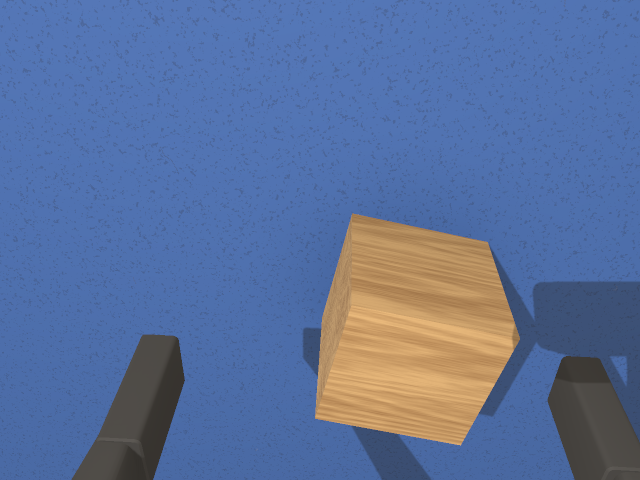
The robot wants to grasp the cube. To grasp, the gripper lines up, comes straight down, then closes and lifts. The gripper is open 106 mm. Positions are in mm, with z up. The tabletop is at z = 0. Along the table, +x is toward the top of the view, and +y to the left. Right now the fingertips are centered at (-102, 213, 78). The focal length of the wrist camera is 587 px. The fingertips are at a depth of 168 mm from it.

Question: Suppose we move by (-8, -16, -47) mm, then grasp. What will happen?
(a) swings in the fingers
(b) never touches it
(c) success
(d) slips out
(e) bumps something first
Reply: c

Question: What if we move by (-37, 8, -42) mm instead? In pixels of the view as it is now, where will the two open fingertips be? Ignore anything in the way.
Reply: (202, 347) and (480, 362)

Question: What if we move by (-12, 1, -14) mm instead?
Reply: (194, 354) and (528, 371)

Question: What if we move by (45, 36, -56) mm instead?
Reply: (98, 131) and (423, 145)

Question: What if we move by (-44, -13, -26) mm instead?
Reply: (249, 395) and (541, 411)
